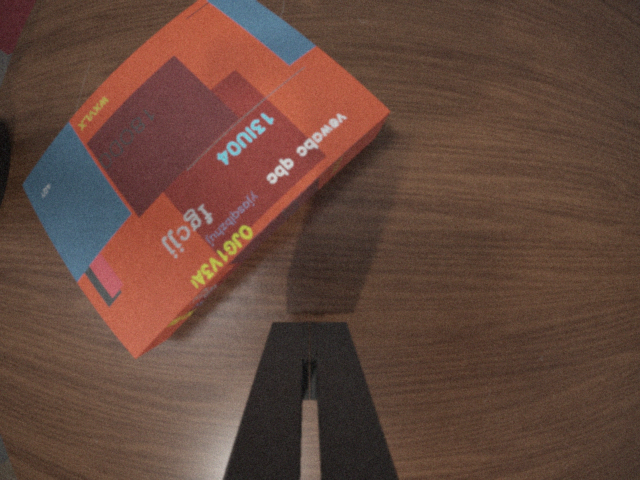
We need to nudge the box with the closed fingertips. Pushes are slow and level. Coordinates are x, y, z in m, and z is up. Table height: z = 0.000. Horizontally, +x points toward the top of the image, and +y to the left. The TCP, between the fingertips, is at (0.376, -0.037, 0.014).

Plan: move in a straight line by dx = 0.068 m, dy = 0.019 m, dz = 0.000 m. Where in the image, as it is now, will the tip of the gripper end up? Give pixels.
(262, 168)

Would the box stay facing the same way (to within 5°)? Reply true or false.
false

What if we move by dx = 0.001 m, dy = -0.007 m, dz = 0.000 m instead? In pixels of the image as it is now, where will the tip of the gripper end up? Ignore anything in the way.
(326, 335)
